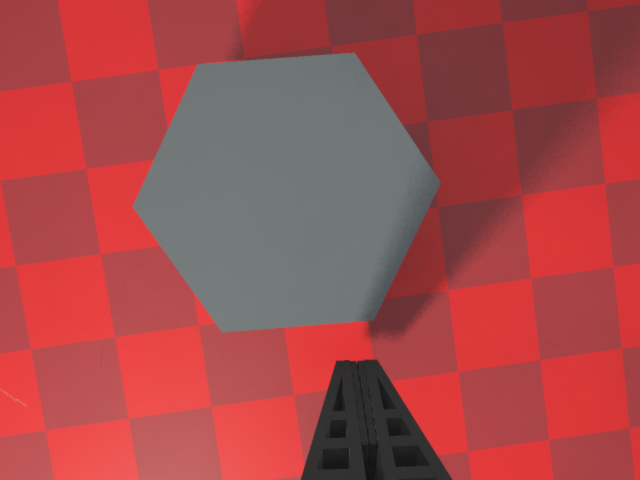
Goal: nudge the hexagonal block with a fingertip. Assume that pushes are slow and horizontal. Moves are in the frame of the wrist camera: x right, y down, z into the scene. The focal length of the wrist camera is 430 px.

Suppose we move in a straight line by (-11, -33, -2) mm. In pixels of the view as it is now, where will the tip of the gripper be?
(314, 261)

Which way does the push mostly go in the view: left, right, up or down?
up

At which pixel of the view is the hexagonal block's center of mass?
(291, 197)

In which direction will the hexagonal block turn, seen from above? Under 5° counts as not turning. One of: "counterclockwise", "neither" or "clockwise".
neither

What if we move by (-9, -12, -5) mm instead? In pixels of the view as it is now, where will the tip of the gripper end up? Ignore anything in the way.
(324, 345)
